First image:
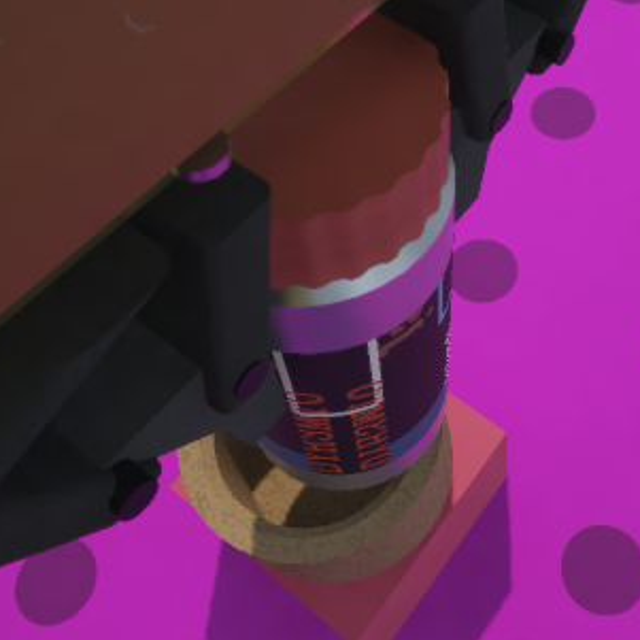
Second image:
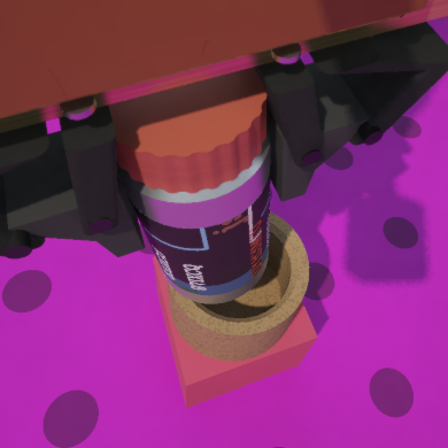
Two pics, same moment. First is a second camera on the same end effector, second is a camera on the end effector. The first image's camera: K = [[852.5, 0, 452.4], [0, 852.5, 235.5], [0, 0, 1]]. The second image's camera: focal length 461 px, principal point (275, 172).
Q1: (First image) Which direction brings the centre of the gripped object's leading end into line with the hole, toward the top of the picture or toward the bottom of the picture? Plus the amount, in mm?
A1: Down, 3.4 mm

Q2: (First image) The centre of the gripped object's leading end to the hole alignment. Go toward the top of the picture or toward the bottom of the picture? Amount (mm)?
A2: Down, 3.4 mm

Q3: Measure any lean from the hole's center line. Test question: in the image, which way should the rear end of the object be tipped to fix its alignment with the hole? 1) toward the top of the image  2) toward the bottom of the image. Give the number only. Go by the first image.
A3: 2

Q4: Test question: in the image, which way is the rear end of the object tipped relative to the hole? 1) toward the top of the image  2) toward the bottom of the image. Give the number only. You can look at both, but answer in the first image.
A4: 1

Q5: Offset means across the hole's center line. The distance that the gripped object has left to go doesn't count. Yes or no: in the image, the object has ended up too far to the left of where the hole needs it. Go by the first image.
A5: No

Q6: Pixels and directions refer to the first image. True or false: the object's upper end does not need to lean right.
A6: true

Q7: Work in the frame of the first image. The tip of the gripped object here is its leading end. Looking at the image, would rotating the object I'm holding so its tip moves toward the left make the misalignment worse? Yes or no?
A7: Yes

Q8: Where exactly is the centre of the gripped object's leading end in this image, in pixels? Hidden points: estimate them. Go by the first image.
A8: (349, 396)

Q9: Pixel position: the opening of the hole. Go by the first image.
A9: (309, 421)

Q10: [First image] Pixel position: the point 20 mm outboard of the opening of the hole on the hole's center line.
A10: (283, 386)

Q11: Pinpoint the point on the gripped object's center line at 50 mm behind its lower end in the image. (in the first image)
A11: (318, 235)

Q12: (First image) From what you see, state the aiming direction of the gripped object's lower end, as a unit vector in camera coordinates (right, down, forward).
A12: [-0.02, 0.57, 0.82]

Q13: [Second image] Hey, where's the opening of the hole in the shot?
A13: (239, 263)

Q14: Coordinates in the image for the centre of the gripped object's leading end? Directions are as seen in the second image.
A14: (215, 254)

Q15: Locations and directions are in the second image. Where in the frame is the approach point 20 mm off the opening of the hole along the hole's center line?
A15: (245, 233)

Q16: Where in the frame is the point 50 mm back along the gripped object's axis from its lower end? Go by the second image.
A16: (197, 166)

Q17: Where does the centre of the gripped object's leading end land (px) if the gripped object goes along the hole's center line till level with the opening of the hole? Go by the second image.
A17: (215, 258)

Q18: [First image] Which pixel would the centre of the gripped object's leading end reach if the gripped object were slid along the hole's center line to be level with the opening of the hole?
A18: (352, 402)

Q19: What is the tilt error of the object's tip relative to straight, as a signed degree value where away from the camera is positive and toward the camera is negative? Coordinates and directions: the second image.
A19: +3°
